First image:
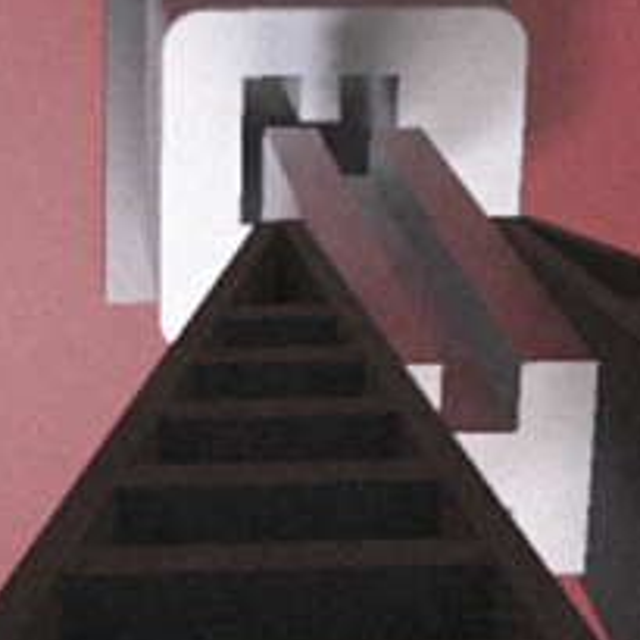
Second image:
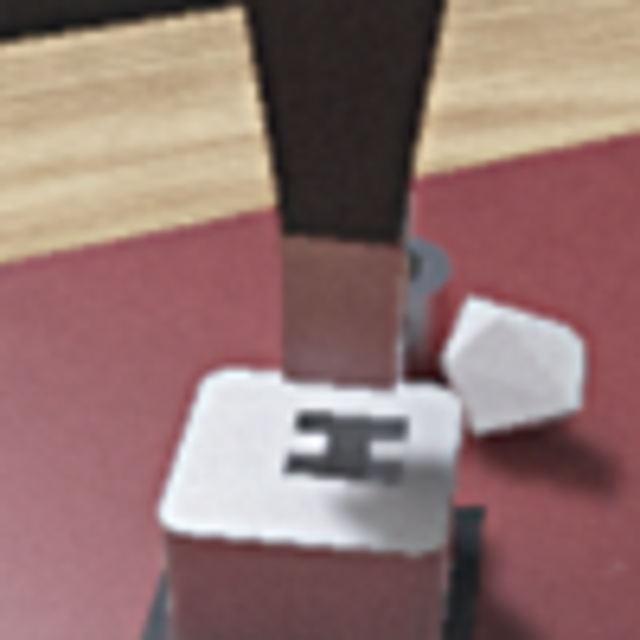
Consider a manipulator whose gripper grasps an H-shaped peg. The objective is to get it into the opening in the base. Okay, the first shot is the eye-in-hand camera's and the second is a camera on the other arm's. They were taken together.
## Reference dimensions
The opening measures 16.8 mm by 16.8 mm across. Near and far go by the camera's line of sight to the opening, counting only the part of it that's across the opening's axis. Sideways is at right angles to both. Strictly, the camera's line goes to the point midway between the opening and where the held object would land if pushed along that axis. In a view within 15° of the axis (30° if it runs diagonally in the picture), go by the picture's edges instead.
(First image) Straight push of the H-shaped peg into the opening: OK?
Yes. It's lined up and straight, so push it straight in.
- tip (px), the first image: [341, 203]
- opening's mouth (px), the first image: [318, 151]
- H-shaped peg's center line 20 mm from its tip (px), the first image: [383, 286]
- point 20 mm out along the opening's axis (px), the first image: [354, 219]
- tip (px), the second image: [345, 358]
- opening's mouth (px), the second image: [347, 446]
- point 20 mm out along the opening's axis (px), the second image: [349, 324]
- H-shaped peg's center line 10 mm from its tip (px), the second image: [347, 293]
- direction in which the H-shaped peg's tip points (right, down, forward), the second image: [-0.03, 0.74, 0.67]
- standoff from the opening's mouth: 14.4 mm
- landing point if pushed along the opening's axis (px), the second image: [344, 444]
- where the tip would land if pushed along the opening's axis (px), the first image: [316, 155]
